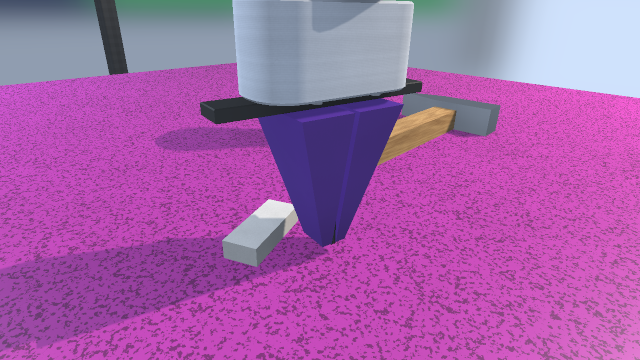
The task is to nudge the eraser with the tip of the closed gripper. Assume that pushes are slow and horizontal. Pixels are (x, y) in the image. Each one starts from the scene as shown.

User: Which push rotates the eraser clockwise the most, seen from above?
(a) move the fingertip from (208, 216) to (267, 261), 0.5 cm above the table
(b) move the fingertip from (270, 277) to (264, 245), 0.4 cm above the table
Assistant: (b)

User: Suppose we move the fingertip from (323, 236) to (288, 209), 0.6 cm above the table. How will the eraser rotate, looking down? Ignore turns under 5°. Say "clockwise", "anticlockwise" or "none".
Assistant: anticlockwise

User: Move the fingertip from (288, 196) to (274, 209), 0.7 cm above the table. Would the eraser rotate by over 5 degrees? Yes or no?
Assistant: No

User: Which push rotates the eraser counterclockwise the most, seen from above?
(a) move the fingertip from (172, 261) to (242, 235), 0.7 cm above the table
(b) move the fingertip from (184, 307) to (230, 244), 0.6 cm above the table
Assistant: (a)
